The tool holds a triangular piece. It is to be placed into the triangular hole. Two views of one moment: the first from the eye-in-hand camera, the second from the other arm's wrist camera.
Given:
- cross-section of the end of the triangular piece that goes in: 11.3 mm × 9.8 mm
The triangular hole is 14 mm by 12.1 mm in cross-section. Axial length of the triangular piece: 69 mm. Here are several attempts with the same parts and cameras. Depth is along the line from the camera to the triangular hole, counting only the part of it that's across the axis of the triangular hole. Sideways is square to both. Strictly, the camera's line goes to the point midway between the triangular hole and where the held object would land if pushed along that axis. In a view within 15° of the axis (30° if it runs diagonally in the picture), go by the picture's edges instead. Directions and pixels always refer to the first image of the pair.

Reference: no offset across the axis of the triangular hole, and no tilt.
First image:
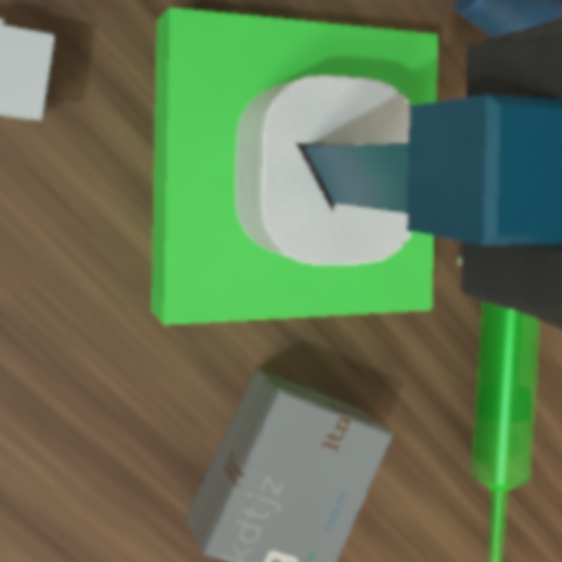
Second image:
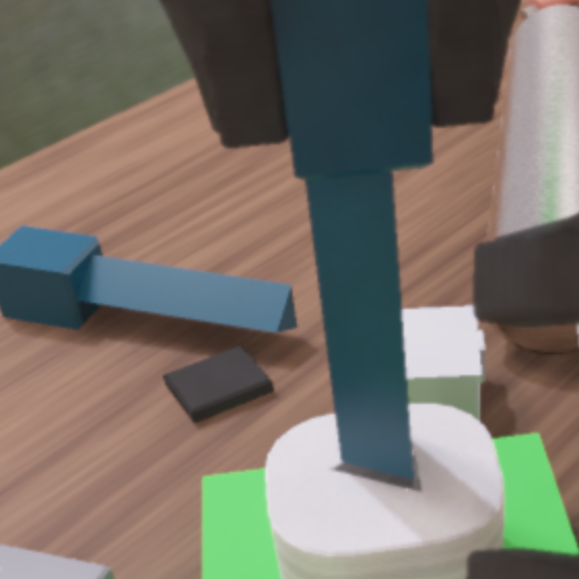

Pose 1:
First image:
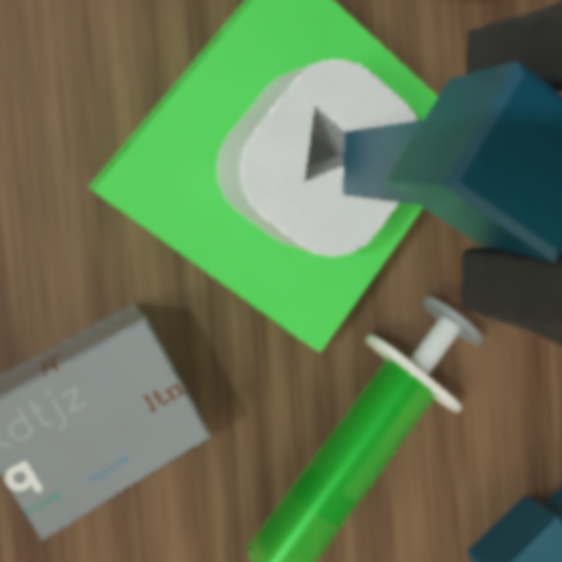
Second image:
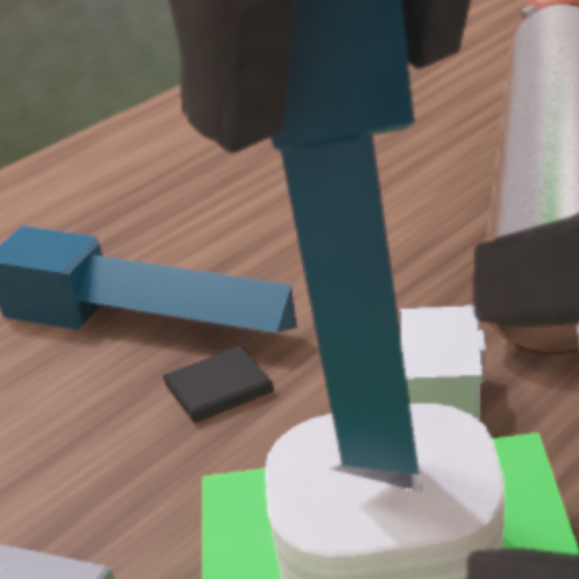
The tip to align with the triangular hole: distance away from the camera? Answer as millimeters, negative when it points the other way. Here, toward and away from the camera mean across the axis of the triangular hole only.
-4

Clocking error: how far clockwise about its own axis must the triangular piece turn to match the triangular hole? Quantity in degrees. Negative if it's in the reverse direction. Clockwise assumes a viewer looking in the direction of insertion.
5
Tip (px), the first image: (361, 164)
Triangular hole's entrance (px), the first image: (331, 147)

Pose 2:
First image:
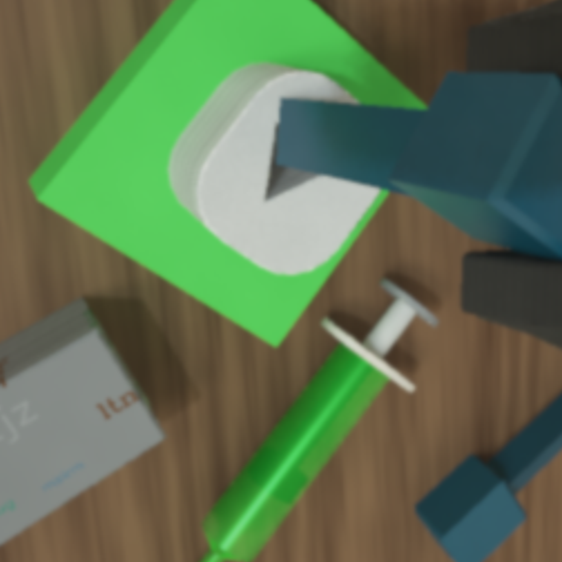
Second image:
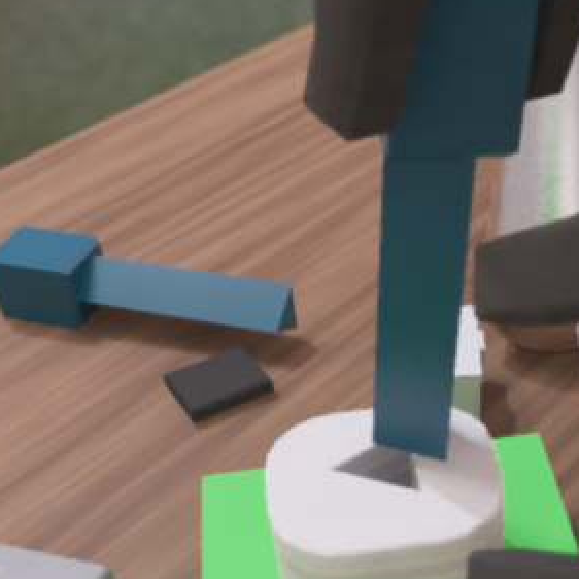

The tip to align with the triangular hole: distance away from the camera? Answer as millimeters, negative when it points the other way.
2

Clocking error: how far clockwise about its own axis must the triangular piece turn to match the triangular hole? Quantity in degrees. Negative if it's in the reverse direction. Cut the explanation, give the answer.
4
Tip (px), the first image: (296, 131)
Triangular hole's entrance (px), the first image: (293, 164)

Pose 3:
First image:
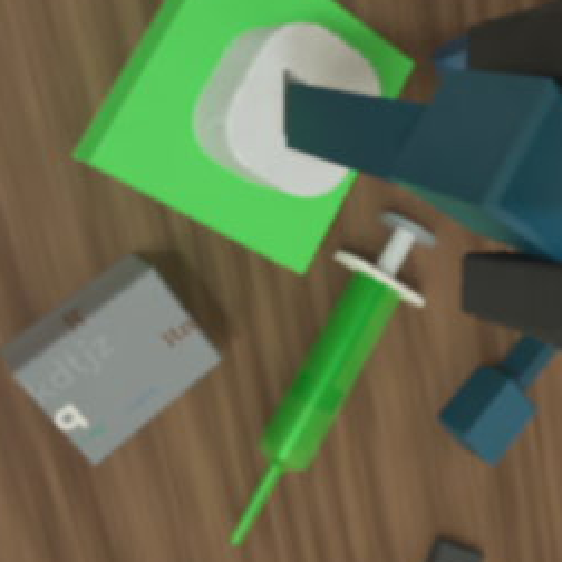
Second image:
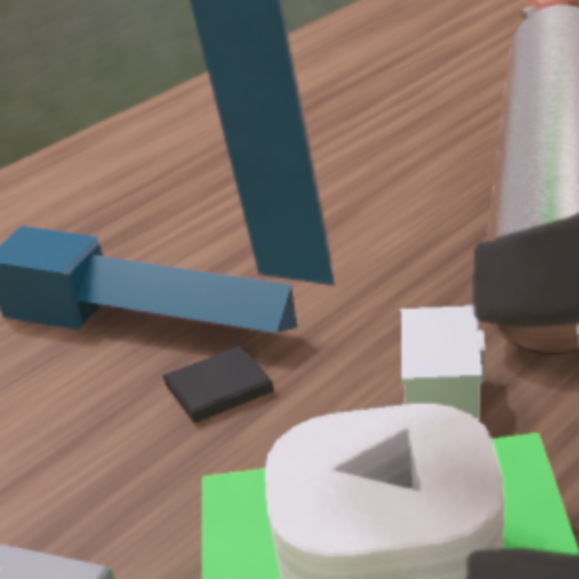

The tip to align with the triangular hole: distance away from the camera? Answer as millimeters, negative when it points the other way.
12

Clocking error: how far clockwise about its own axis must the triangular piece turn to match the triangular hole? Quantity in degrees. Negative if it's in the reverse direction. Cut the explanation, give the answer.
0
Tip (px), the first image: (304, 114)
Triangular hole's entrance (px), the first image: (302, 102)
